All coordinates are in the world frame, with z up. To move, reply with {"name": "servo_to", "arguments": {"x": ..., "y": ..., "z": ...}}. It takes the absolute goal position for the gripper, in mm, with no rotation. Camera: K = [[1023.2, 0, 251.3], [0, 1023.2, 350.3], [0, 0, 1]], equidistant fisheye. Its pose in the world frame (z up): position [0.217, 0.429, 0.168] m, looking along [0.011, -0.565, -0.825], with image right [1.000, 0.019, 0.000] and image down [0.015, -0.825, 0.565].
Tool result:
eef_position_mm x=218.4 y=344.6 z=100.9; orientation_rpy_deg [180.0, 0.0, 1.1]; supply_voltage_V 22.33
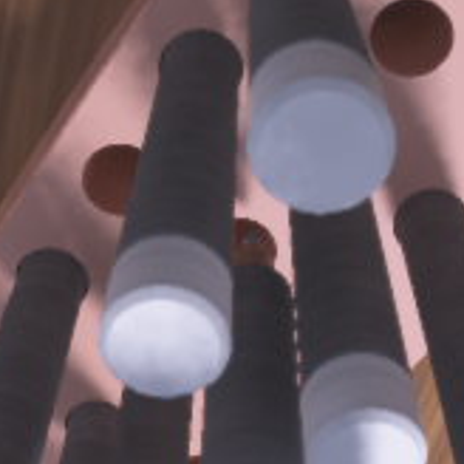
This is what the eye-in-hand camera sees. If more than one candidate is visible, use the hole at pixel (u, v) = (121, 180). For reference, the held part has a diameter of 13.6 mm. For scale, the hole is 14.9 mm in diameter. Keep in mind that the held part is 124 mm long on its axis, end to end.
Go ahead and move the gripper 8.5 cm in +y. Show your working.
Now at x=218.4 y=344.6 z=100.9
Move by x=0.0 y=85.0 z=0.0
x: 218.4 + 0.0 = 218.4
y: 344.6 + 85.0 = 429.6
z: 100.9 + 0.0 = 100.9
Answer: {"name": "servo_to", "arguments": {"x": 218.4, "y": 429.6, "z": 100.9}}

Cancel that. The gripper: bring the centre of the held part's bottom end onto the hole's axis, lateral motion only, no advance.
{"name": "servo_to", "arguments": {"x": 194.2, "y": 351.9, "z": 100.9}}
